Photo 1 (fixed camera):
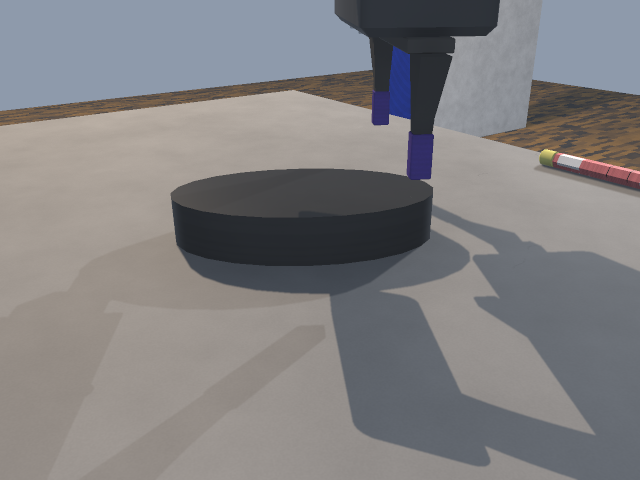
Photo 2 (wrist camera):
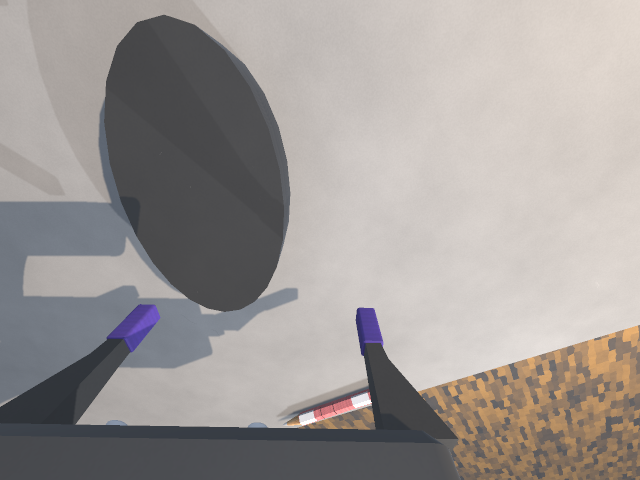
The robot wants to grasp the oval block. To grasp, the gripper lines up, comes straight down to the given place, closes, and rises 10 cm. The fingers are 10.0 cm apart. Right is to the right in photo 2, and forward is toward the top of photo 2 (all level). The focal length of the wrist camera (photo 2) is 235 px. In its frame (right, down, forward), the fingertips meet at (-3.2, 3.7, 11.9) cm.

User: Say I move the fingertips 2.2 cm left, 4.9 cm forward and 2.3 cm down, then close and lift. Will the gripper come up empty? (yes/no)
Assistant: no

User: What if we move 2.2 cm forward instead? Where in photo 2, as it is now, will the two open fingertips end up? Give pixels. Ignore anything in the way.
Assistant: (144, 275) and (359, 279)
